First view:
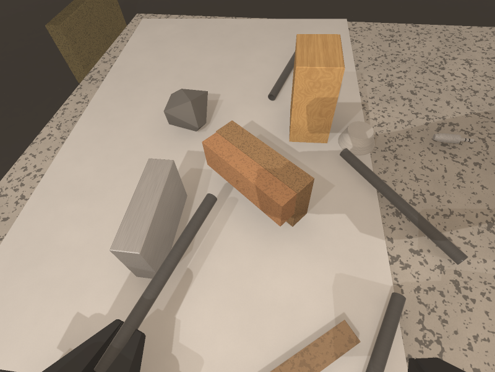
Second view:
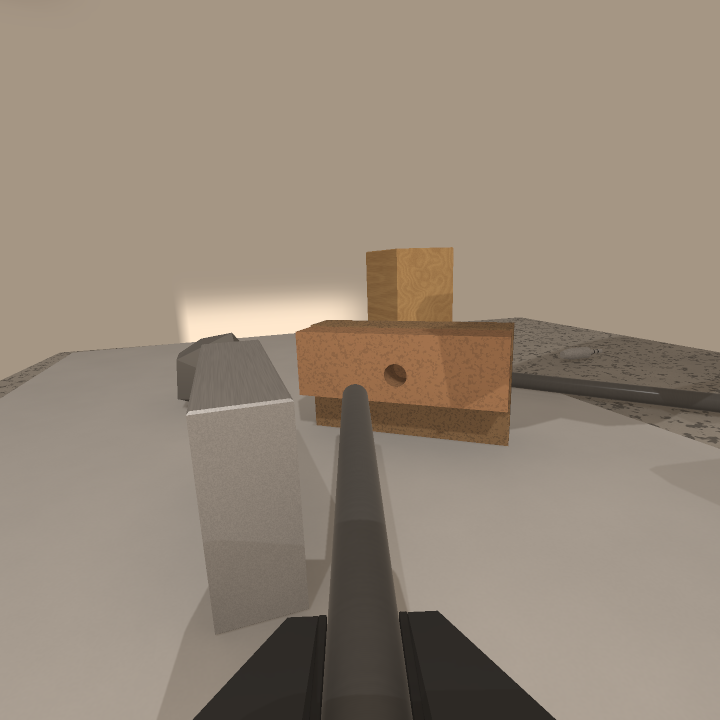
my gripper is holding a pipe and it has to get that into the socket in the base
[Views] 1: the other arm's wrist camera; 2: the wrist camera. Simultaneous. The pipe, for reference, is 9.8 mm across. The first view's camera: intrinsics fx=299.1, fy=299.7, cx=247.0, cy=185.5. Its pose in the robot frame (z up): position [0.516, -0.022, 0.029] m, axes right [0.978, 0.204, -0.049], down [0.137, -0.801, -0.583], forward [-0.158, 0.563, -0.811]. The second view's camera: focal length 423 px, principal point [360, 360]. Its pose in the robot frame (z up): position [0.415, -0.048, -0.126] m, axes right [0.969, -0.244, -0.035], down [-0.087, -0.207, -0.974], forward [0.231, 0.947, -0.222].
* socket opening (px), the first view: [240, 185]
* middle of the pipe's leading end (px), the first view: [212, 197]
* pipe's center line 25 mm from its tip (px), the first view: [196, 221]
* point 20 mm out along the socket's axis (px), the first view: [222, 199]
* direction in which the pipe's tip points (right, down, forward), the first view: [0.42, -0.74, 0.53]
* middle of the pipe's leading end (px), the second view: [355, 396]
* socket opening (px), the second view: [395, 375]
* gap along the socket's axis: 23.6 mm
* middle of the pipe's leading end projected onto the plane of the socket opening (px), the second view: [374, 380]
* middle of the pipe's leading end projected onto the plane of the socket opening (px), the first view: [233, 180]
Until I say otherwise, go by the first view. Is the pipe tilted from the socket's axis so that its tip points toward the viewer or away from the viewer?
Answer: away
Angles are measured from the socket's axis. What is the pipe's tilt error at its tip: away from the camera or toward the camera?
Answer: The tip is off by 12.4° away from the camera.
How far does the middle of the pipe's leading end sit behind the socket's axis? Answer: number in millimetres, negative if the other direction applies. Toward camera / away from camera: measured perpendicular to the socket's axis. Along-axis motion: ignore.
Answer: 7.1
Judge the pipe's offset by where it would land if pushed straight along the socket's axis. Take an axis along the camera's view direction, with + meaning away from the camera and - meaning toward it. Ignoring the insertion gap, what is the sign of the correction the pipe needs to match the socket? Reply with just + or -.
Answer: -
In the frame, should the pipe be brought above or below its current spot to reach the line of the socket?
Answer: Below
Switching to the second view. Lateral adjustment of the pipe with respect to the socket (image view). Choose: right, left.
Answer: Right
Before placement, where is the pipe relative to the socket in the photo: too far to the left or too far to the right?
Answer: It's too far to the left.
